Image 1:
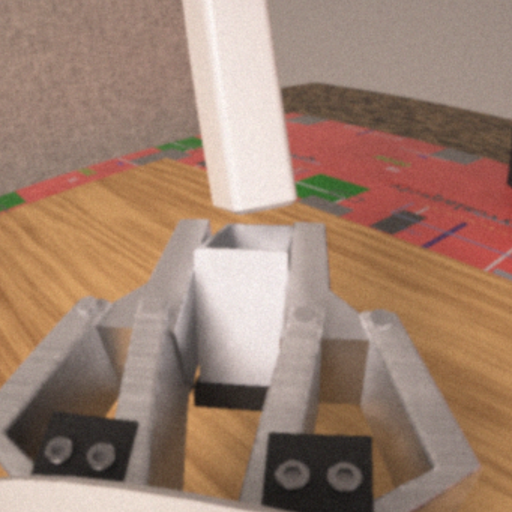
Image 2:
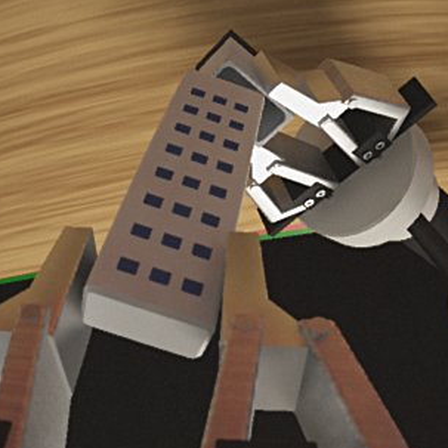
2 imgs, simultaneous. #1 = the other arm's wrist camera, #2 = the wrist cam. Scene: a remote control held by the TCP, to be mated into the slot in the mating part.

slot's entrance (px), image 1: [252, 235]
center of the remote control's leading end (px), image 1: [252, 206]
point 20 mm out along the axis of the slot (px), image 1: [253, 158]
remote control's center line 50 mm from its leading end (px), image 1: [225, 30]
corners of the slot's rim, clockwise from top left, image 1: [202, 248], [230, 224], [292, 226], [281, 250]
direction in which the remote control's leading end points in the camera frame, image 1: [0.14, 0.95, 0.27]
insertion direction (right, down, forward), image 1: [-0.04, 0.96, 0.27]
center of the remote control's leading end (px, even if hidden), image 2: [220, 96]
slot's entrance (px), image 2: [244, 105]
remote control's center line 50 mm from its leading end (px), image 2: [194, 172]
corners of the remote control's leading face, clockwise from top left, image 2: [189, 69], [262, 95], [250, 123], [179, 99]
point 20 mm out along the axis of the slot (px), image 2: [243, 125]
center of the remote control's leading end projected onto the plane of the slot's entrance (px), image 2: [221, 91]
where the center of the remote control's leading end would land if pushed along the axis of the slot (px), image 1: [252, 228]

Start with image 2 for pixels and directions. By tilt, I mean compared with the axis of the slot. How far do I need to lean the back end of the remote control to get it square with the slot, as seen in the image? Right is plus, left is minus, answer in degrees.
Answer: 6°

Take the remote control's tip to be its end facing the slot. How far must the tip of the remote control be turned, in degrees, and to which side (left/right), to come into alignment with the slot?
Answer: 6 degrees, left

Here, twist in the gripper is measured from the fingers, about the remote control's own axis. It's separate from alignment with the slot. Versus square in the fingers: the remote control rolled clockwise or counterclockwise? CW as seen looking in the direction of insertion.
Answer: clockwise

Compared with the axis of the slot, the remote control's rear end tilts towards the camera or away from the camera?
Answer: away

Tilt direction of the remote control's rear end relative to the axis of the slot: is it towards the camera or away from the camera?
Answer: away

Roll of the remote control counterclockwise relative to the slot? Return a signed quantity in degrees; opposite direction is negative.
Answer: 23

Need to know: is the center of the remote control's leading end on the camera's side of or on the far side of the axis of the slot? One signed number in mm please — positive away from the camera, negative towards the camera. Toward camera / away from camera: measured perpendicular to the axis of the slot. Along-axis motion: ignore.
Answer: -5.4

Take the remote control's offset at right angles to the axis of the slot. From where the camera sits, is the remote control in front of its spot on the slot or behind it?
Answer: in front

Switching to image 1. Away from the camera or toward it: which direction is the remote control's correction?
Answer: Toward the camera.
